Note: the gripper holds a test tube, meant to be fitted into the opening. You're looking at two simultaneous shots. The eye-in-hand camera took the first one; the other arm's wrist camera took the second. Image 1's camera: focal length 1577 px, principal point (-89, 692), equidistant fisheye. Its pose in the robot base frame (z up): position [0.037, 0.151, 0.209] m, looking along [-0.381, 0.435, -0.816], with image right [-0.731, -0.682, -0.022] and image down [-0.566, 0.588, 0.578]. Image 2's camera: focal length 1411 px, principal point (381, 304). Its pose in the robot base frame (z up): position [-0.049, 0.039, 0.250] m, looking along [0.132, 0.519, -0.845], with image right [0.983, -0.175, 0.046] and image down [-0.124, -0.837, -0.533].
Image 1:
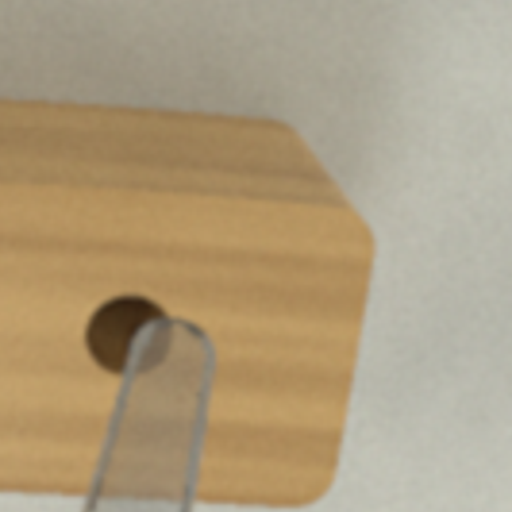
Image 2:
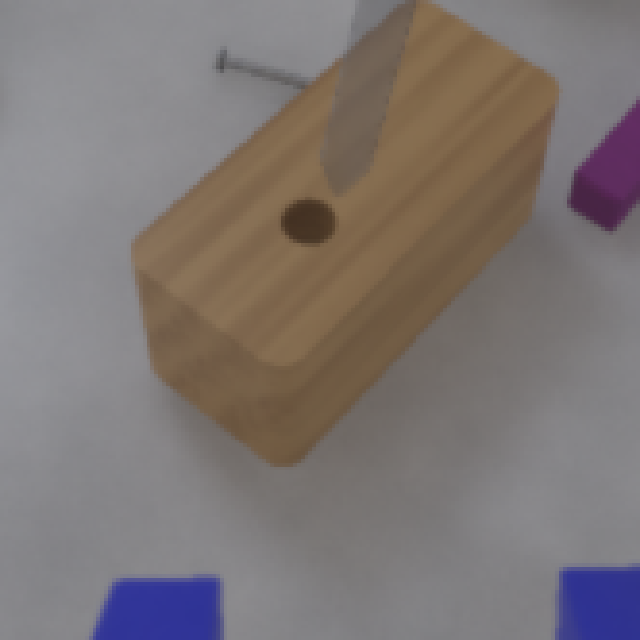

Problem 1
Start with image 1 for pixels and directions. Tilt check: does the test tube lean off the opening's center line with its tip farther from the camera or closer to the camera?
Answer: farther

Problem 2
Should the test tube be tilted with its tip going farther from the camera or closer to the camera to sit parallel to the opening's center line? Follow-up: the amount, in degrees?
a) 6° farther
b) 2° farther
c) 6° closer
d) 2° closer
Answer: c

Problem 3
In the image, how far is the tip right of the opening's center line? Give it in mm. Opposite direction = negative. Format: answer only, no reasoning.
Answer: 5.3

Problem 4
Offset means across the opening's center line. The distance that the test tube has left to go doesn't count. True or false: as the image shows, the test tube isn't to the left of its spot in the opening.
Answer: True

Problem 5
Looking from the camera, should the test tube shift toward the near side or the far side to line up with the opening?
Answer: Far side

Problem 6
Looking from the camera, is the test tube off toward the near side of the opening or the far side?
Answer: Near side
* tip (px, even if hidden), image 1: (178, 333)
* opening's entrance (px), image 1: (129, 335)
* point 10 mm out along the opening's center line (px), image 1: (138, 370)
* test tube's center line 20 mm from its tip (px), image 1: (162, 403)
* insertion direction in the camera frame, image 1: [0.02, -0.58, 0.82]
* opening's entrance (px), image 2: (309, 221)
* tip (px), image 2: (337, 192)
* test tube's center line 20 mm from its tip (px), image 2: (360, 104)
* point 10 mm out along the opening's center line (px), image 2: (309, 188)
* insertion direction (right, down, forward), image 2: [-0.05, 0.53, 0.84]
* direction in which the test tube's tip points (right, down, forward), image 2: [-0.20, 0.63, 0.75]
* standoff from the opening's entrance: 18.8 mm
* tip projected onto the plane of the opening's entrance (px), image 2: (335, 254)
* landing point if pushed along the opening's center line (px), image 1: (157, 270)

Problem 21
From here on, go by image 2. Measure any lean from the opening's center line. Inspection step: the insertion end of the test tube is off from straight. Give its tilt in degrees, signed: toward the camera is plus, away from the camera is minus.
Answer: 8°

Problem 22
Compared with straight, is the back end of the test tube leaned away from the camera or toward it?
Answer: Away from the camera
